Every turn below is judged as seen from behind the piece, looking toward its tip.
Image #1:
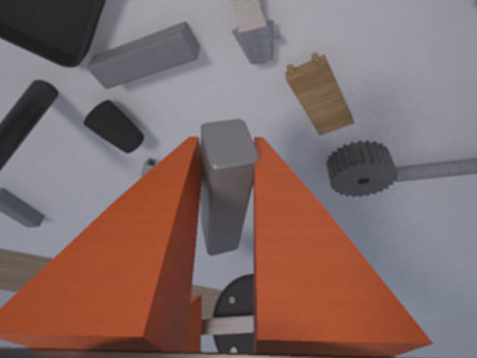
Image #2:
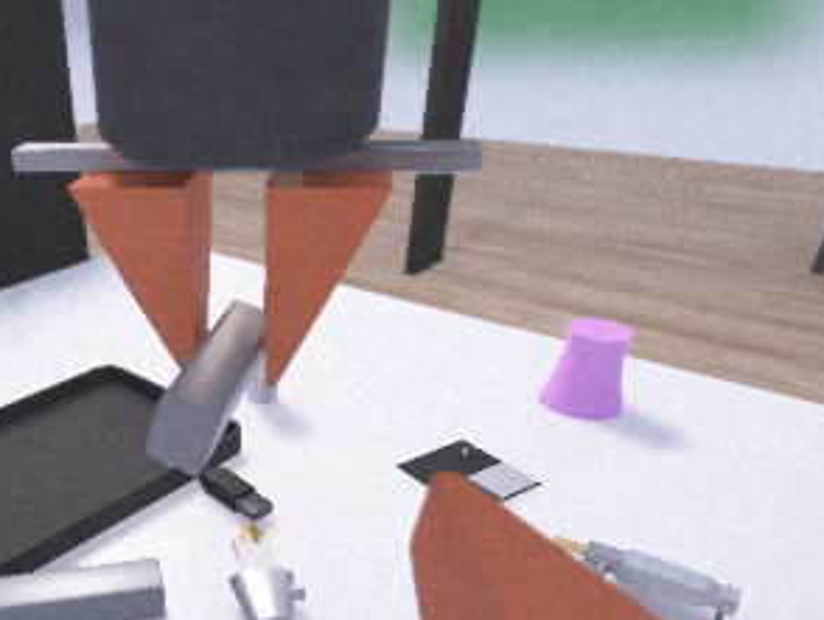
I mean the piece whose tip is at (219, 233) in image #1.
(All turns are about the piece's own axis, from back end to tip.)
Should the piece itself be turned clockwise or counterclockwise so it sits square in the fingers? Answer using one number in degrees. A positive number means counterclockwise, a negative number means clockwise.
-17.6

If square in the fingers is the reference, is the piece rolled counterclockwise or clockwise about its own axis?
counterclockwise
